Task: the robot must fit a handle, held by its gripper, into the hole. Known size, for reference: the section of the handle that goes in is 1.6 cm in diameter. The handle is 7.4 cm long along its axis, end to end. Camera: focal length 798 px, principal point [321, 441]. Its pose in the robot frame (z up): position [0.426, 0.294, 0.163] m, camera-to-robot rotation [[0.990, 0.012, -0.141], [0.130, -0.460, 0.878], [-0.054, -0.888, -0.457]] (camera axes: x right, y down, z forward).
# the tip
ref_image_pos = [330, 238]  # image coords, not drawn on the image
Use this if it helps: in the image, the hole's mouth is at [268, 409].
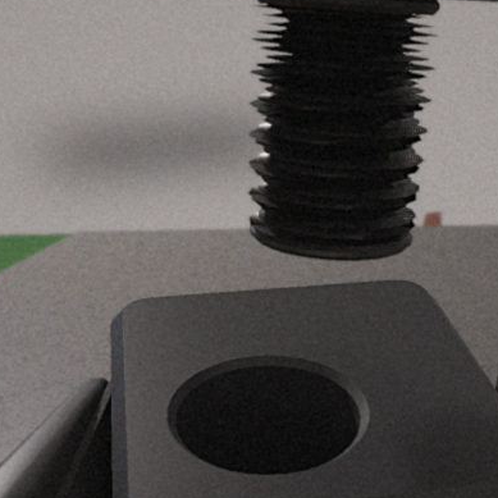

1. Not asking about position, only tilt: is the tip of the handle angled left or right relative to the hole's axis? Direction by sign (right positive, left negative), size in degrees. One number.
-2

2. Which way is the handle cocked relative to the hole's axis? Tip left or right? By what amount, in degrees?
2° left

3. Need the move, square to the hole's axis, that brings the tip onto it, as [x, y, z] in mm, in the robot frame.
[-3.7, -13.7, -2.1]

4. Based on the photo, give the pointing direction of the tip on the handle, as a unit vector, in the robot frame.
[-0.12, 0.02, -0.99]

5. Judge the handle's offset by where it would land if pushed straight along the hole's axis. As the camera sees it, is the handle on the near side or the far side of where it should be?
the far side

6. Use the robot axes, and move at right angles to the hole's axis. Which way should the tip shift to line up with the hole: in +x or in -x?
-x

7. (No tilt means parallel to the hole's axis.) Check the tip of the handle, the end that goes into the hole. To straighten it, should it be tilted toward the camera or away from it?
Away from it

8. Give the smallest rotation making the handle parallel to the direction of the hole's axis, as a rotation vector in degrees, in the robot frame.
[9, -1, -1]
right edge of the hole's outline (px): [361, 410]
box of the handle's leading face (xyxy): [254, 219, 406, 260]
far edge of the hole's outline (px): [272, 359]
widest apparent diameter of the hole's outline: 185 px
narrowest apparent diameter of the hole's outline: 109 px
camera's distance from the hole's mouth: 7.2 cm
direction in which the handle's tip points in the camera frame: [-0.06, 0.87, 0.49]
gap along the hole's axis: 10.5 mm
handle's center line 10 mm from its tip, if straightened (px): [335, 130]
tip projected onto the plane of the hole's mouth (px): [327, 334]
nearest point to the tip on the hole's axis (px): [267, 305]
